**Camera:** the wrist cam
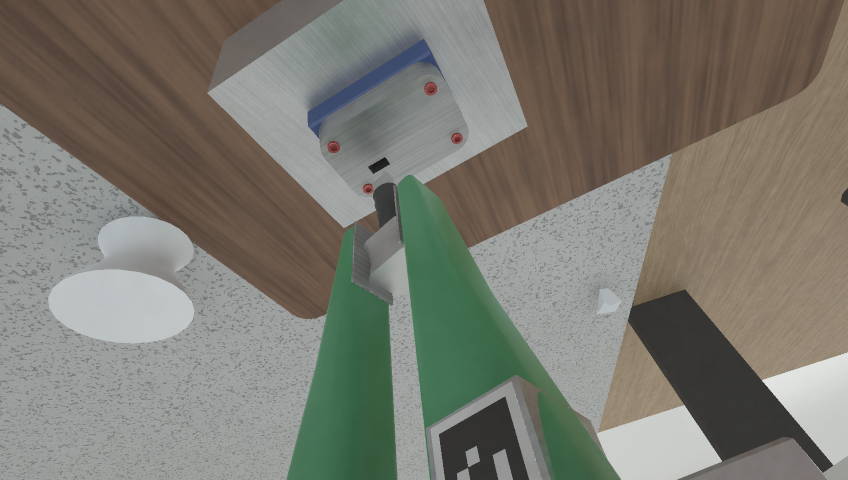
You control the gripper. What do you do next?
Roll the grasped item 16° clockwise, as seen from its back end. Then push it straight in.

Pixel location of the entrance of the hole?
(379, 165)

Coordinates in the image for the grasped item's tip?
(382, 180)

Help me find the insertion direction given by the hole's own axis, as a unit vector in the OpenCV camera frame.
[-0.22, -0.70, 0.69]

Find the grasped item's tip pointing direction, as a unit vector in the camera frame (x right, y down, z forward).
[-0.22, -0.69, 0.69]

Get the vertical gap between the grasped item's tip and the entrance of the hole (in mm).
9 mm

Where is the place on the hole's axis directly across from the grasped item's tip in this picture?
(382, 179)

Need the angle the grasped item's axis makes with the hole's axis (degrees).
1°
